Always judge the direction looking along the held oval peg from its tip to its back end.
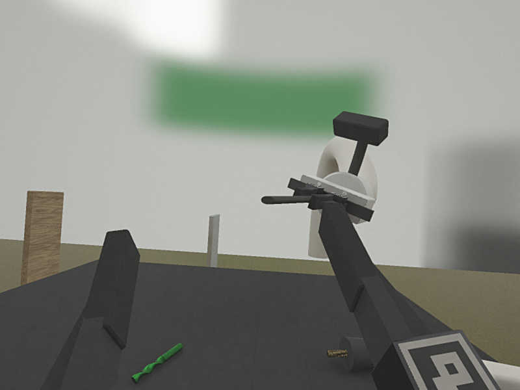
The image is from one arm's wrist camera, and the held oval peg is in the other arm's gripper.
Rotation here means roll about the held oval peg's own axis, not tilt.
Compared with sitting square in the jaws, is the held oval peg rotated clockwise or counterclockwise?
counterclockwise
